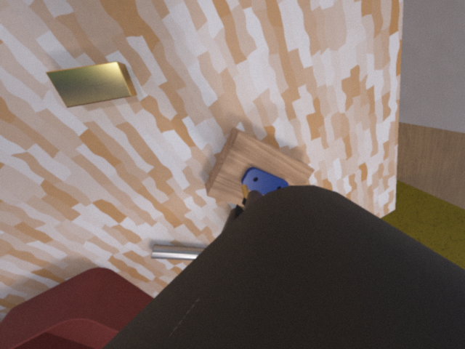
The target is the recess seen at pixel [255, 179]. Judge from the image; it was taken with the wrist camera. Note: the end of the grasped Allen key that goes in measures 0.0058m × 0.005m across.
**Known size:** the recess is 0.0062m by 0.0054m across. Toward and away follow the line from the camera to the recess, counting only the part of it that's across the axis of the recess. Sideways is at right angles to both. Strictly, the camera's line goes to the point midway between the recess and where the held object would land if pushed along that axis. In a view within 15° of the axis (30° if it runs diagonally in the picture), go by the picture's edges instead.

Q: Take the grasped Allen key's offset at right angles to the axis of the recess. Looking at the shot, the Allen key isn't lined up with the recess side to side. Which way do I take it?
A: Right

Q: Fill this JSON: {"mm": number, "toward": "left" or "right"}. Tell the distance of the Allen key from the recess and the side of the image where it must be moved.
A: {"mm": 13.3, "toward": "right"}

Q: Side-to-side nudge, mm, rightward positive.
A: 13.3 mm

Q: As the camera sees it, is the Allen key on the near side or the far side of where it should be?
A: the near side

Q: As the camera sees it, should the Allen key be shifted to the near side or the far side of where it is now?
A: the far side

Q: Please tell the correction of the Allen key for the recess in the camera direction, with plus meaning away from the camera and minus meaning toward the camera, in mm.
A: +14.9 mm

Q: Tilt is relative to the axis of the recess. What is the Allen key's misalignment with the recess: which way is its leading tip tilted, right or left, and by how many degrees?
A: Right, 13 degrees

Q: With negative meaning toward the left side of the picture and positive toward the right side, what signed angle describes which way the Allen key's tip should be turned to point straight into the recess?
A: -13°
